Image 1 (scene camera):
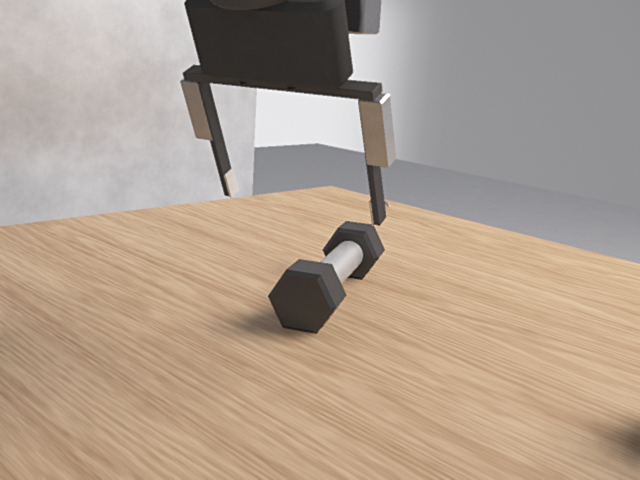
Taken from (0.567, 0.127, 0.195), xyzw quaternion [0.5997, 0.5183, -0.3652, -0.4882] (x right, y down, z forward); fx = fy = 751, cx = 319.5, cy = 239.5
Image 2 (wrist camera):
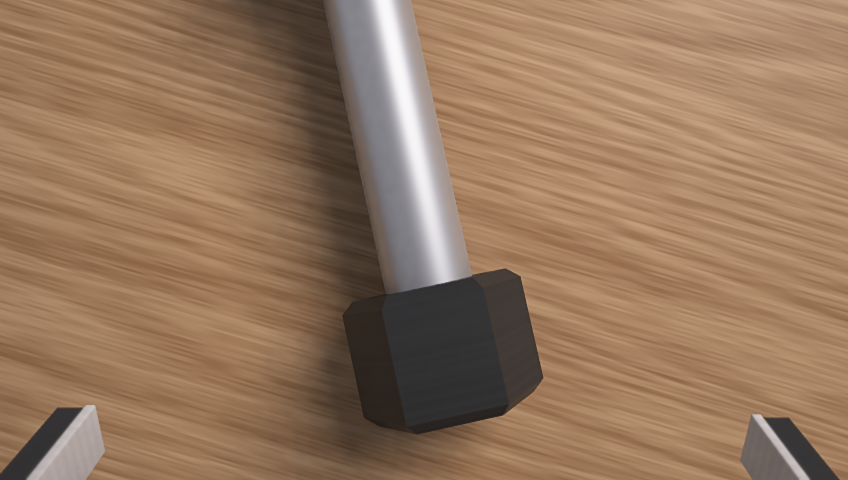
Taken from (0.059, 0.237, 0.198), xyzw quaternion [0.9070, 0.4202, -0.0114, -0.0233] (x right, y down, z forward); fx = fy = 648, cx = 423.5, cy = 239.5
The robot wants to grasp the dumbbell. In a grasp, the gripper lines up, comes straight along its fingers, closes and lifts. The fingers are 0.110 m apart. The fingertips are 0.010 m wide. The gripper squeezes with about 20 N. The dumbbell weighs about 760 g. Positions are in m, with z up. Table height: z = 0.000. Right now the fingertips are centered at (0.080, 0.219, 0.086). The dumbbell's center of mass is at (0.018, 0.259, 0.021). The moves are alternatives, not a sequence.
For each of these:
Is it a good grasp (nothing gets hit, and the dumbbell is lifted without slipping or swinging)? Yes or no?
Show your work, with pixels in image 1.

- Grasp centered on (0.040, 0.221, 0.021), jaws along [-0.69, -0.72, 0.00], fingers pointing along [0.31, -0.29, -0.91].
Open fingertips: (231, 264) and (352, 296)
Their height above the table: 0.021 m
Way in: clear.
The fingers overlap it by 0.016 m from their tips.
Width at the pads: 0.024 m
Once gripped, the pads press on it about 5° from head-on.
Weight: about 760 g
Center of mass: (333, 270)
That's more twist than the pads can resist.
Answer: No

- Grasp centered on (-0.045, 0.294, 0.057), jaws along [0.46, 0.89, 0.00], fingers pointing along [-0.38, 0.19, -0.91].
Open fingertips: (299, 201) and (423, 217)
Their height above the table: 0.057 m
Way in: clear.
Between the pads: nothing. They close 0.013 m short of it.
Answer: No

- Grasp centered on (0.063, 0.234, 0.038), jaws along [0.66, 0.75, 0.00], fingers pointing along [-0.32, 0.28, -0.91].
Open fingertips: (250, 252) and (383, 283)
Their height above the table: 0.038 m
Way in: clear.
The fingers overlap it by 0.008 m from their tips.
They meet a corner or a slope.
That's too steep for friction to hold.
Answer: No

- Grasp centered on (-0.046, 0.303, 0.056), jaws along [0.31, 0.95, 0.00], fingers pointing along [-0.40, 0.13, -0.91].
Open fingertips: (306, 204) and (433, 216)
Their height above the table: 0.056 m
Way in: clear.
Between the pads: nothing. They close 0.012 m short of it.
Answer: No
